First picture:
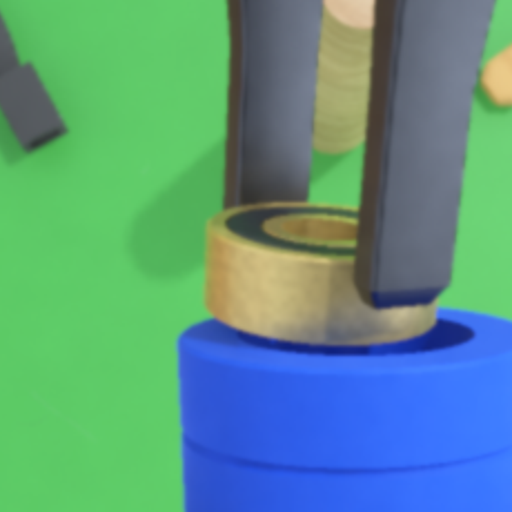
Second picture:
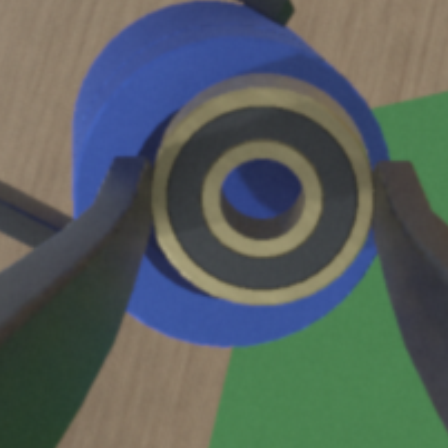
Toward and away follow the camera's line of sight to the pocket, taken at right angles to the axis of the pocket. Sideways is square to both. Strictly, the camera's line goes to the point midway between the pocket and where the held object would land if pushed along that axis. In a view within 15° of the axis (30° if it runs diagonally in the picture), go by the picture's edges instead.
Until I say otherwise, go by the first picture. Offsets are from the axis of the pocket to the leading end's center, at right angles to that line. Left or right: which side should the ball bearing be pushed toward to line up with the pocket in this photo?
right
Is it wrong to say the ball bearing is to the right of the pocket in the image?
Yes
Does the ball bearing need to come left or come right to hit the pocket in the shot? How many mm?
Right, 3.4 mm
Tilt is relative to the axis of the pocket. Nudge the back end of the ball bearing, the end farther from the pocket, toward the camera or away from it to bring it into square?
Away from it
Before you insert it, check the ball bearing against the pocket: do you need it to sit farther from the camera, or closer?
Closer
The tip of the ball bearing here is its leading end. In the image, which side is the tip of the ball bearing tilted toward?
Left
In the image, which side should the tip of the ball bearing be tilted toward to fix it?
Right
